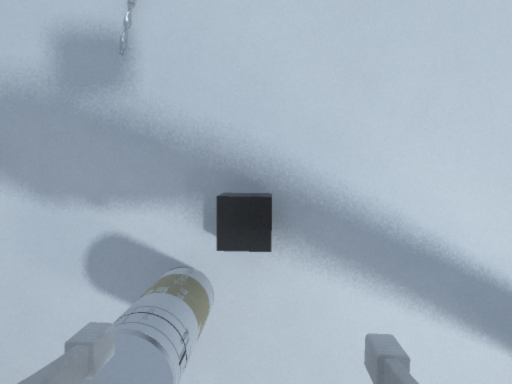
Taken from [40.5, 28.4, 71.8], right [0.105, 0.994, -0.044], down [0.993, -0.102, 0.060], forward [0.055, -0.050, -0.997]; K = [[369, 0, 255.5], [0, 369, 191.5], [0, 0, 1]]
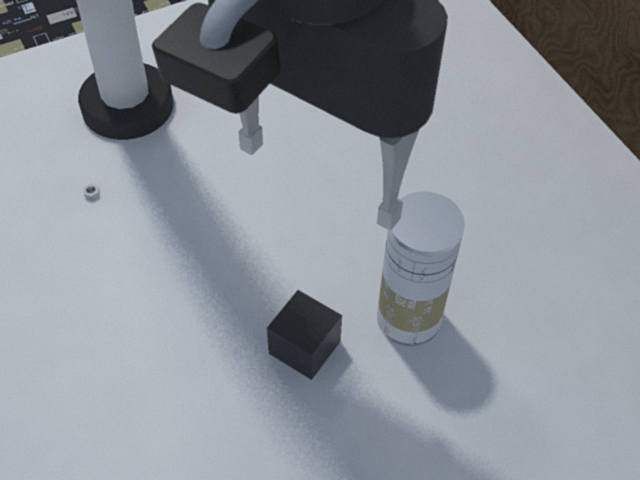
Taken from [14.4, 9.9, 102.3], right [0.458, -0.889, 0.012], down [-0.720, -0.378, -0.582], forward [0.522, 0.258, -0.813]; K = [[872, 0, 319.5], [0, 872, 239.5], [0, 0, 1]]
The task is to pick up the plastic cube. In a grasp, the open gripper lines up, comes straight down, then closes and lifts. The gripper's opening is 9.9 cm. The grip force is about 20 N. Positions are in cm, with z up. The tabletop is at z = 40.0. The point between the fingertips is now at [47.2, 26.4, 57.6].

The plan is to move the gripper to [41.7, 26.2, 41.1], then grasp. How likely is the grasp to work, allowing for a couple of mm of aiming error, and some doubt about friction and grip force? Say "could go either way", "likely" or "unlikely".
could go either way

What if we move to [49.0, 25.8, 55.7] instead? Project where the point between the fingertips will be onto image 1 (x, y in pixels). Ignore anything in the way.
[233, 363]

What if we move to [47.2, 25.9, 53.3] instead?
[237, 305]

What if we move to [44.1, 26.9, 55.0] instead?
[246, 251]

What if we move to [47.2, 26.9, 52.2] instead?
[256, 296]
